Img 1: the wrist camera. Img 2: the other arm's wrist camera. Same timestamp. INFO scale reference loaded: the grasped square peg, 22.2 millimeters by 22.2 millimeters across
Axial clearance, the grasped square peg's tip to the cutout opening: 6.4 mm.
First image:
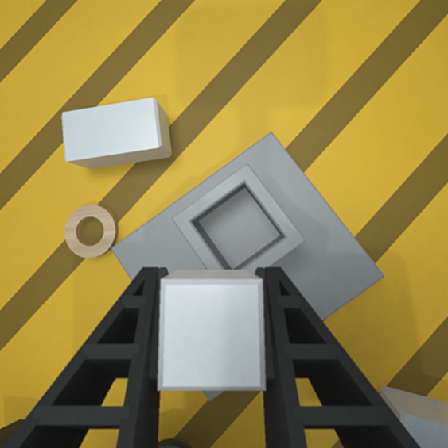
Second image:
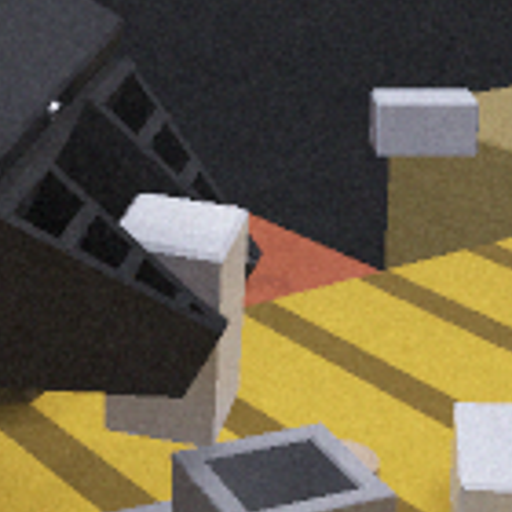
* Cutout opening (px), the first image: [237, 229]
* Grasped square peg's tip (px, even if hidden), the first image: [211, 304]
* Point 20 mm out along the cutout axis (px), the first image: [234, 230]
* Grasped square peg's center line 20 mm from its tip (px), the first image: [211, 314]
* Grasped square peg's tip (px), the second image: [173, 413]
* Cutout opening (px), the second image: [281, 471]
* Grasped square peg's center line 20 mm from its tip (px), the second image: [175, 328]
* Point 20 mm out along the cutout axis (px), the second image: [281, 380]
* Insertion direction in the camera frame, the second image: [-0.03, 0.89, 0.45]
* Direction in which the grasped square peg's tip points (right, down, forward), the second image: [-0.10, 0.83, 0.55]
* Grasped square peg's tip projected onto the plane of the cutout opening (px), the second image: [174, 441]
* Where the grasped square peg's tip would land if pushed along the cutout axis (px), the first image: [213, 299]
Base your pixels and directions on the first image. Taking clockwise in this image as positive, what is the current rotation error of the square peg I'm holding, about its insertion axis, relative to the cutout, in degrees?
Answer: +35°
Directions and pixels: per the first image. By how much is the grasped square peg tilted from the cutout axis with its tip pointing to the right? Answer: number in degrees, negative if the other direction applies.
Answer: -6
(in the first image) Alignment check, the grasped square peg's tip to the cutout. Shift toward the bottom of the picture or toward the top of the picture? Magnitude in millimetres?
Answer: 24.3 mm up
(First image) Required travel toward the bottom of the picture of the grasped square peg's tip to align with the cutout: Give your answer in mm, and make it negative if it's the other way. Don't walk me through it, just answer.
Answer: -24.3
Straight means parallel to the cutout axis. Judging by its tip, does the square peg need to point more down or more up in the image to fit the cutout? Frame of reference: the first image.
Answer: up
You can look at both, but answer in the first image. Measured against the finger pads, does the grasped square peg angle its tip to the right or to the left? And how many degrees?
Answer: 0°
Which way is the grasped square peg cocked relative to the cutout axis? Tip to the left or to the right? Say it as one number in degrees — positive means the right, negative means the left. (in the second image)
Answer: -3
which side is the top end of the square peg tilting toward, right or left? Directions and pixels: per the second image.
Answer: right
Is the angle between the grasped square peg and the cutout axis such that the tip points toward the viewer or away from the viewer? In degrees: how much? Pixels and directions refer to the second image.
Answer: 7° away
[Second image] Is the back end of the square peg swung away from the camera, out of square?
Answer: No
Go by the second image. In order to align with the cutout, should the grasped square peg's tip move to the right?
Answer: Yes
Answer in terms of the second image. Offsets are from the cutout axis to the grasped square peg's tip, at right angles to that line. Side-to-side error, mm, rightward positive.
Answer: -21.6 mm
